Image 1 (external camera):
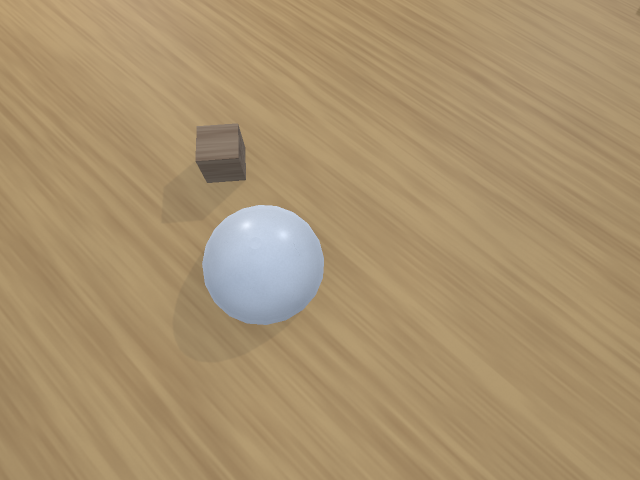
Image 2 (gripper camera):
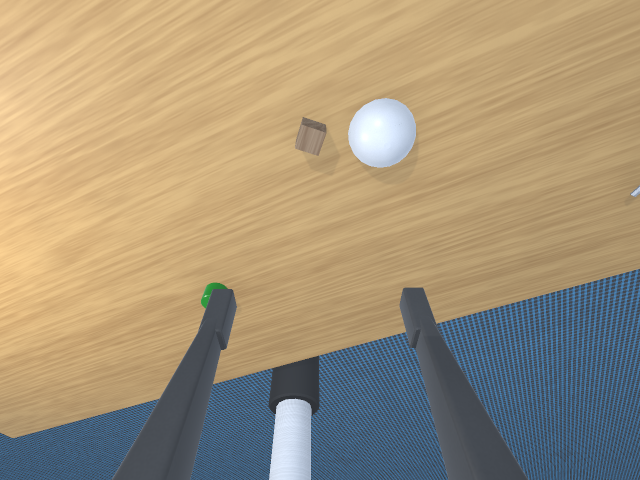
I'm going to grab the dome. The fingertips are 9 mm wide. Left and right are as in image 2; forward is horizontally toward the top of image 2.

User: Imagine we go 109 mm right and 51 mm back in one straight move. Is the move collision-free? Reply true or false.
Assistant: true
